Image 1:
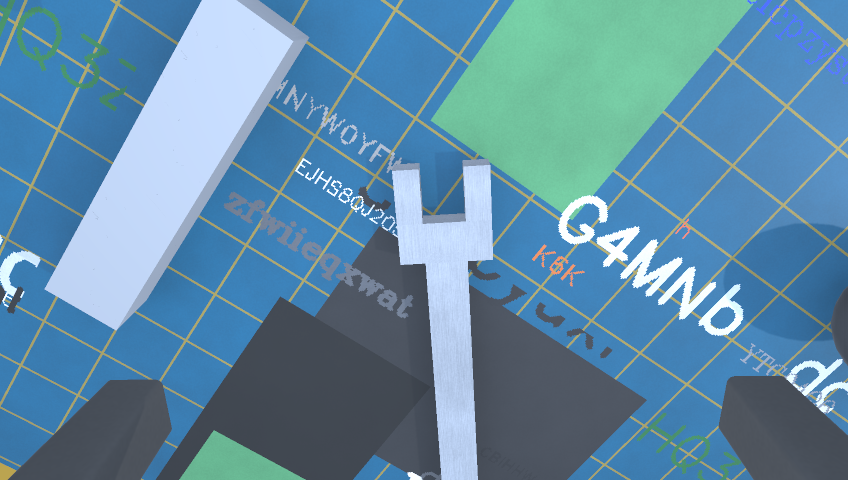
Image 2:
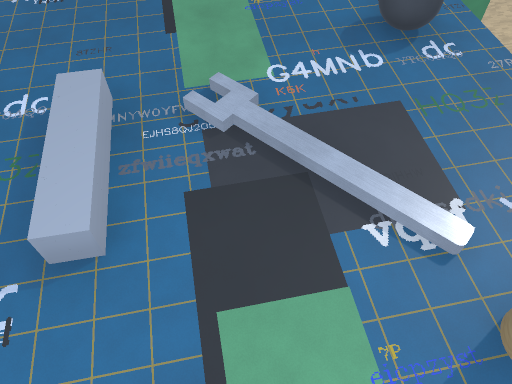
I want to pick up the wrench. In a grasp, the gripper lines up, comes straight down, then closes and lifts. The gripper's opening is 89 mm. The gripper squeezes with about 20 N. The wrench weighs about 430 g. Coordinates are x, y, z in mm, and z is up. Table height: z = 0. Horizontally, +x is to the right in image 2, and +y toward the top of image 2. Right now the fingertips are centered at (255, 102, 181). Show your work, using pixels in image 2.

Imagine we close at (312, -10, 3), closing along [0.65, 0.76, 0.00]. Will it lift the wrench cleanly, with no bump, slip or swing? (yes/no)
Open fingertips: (223, 240) and (307, 159)
Their height above the table: 3 mm
Way in: a finger hits the wrench at (321, 148).
Answer: no
